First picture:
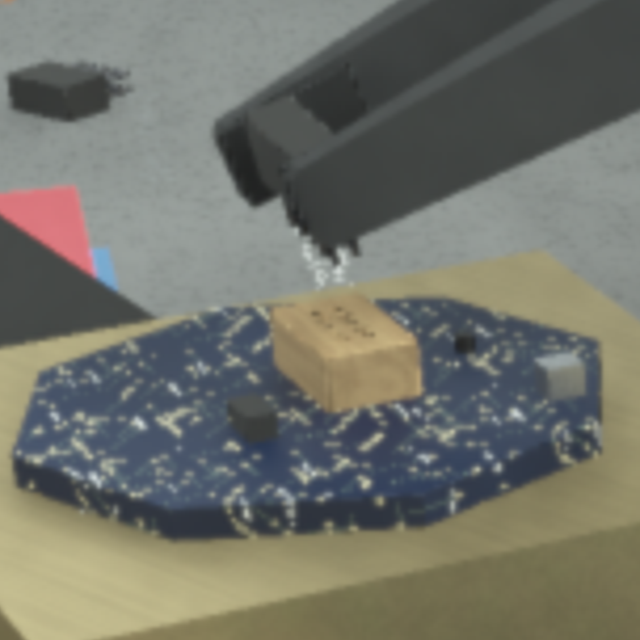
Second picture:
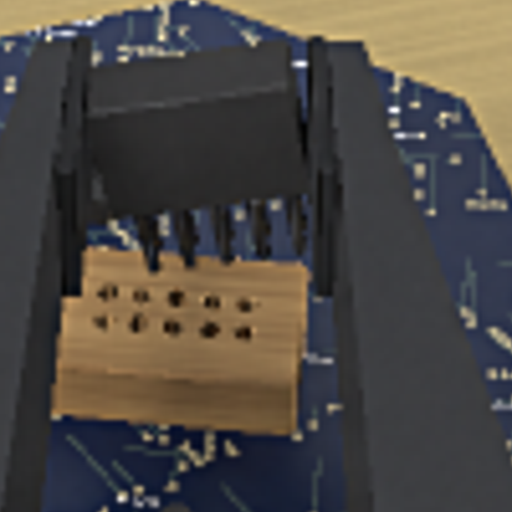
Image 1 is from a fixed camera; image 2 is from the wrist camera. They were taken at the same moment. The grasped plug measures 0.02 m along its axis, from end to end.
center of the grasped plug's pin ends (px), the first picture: (325, 239)
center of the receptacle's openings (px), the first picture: (342, 323)
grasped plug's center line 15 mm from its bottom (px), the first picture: (301, 157)
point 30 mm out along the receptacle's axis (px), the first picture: (320, 133)
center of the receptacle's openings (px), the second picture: (175, 312)
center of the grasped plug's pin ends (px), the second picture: (228, 248)
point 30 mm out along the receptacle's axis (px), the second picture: (168, 113)
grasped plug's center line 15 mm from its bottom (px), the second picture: (197, 121)
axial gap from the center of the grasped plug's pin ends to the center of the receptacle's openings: 12 mm
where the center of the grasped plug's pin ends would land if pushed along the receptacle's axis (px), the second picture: (228, 321)
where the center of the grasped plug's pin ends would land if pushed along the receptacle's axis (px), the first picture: (333, 313)
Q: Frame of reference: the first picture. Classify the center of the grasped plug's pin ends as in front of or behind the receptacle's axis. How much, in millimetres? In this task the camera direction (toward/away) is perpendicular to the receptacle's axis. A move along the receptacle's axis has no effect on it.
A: behind, 5 mm
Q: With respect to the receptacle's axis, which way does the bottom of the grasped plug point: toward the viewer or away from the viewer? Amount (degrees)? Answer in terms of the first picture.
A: away, 15 degrees
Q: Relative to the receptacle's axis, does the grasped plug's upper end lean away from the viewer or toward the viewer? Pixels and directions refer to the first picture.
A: toward
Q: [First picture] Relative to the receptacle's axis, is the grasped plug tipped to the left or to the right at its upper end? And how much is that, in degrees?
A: left, 8 degrees
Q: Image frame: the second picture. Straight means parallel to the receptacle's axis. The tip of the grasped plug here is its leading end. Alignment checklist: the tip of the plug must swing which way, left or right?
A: left
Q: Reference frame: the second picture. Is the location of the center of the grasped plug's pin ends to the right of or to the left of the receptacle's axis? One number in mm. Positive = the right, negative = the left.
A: +5
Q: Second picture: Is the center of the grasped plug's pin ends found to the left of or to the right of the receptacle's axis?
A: right
